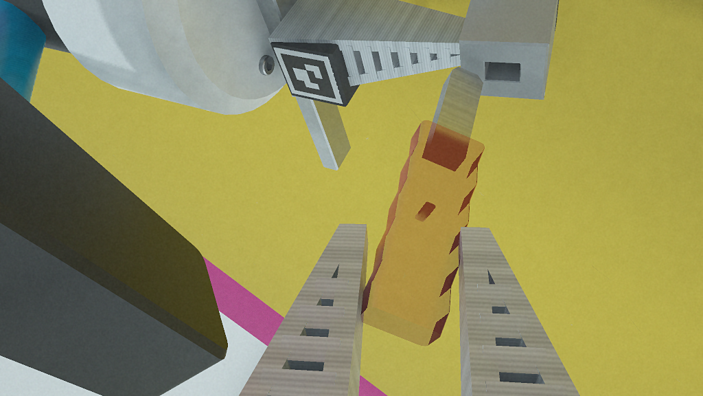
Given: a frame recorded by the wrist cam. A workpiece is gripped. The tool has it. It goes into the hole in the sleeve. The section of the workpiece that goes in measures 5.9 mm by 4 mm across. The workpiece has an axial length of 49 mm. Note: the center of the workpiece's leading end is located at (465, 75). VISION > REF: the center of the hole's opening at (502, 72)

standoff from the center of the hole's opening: 2.7 mm
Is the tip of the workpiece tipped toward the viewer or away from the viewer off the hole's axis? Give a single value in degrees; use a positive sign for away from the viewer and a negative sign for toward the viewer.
3
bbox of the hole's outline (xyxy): [484, 62, 520, 82]
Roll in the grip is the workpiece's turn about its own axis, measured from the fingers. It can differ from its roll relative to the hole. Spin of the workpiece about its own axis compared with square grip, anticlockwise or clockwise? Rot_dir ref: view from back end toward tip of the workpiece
clockwise
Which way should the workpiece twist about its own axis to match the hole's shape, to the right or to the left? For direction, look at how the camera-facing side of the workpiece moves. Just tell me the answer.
left
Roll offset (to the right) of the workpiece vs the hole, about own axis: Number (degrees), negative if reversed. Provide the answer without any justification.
27
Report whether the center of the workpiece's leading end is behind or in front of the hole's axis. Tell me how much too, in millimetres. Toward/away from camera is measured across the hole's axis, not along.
in front, 0.2 mm
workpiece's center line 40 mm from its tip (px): (413, 269)
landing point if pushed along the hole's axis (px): (468, 64)
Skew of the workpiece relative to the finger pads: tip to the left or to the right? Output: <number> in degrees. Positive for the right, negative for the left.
12
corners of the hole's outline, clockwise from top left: (484, 62), (520, 64), (519, 82), (484, 80)
